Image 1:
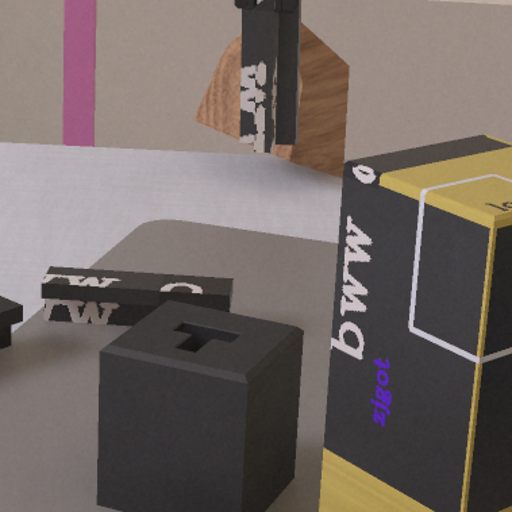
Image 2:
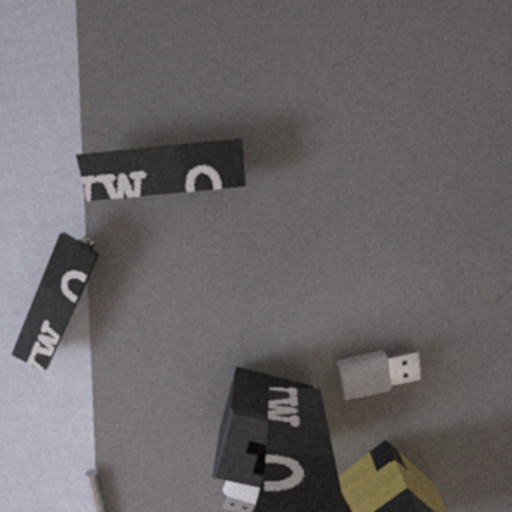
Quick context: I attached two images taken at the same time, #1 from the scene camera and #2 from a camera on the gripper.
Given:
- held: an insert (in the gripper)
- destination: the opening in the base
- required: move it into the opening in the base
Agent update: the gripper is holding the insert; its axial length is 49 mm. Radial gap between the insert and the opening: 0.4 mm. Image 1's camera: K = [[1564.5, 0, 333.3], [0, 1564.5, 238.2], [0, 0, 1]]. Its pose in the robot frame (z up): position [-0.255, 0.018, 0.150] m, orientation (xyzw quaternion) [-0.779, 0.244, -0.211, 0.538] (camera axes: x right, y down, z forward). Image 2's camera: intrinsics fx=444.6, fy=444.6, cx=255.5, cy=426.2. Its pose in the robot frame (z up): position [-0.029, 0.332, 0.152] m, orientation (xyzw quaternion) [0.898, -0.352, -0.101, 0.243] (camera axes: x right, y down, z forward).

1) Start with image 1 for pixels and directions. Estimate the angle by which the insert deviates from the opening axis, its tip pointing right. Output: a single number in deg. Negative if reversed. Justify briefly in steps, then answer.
Tip at (266, 146)
30 mm back along its center line: (269, 10)
If it were straight, that would be at (273, 11)
The difference has a component of 4.2 px left
At about 4.66 px/mm, that's 4.2 / 4.66 = 0.9 mm
Its tail end leans asin(0.9 / 30) = 2° that way, so its tip points right
Final answer: 2
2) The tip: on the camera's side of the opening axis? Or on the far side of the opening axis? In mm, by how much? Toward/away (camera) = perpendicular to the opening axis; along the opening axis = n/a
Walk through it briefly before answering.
Image 1: tip at (266, 146), opening at (198, 338)
Image 2: tip at (293, 410), opening at (263, 460)
Let g be the gap along the axis, d the offset away from image 1's camera, and s the offset to the right in image 1
s ≈ 12.4 mm
In image 1 it looks 42.9 mm out along the axis: 0.92 g + 0.4 d - 0.01 s = 42.9
In image 2 it looks -12.4 mm out along the axis: 0.57 g - 0.81 d - 0.1 s = -12.4
Solving: g = 31.2 mm, d = 35.7 mm
Final answer: 35.7 mm to the far side
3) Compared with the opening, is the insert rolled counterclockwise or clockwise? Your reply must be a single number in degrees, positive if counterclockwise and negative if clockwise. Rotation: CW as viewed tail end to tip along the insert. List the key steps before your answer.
Across its tip, its midline runs from (238, 144) to (294, 147)
Matched to the opening, that would run from (240, 142) to (292, 149)
So it's rolled about 15° counterclockwise
Final answer: 15
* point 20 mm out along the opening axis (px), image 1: (202, 246)
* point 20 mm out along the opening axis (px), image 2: (263, 497)
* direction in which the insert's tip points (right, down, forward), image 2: [0.05, -0.47, 0.88]
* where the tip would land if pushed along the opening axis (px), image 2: (287, 362)
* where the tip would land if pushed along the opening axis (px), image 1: (259, 278)
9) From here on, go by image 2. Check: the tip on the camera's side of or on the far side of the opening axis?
camera's side
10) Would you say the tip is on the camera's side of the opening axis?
yes
